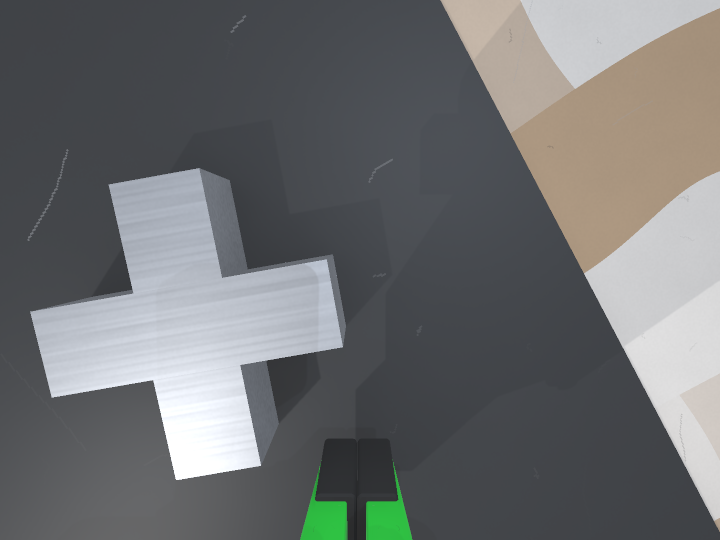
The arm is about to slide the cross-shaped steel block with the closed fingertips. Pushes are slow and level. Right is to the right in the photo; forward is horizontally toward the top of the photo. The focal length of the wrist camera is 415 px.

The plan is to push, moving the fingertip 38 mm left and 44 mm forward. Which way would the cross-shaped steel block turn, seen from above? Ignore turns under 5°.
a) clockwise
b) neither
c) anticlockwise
b

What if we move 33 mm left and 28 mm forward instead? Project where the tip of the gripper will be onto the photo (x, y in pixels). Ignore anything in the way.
[235, 385]

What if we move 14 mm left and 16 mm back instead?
[306, 537]

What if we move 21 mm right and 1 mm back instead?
[432, 485]

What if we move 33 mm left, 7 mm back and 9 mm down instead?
[246, 488]
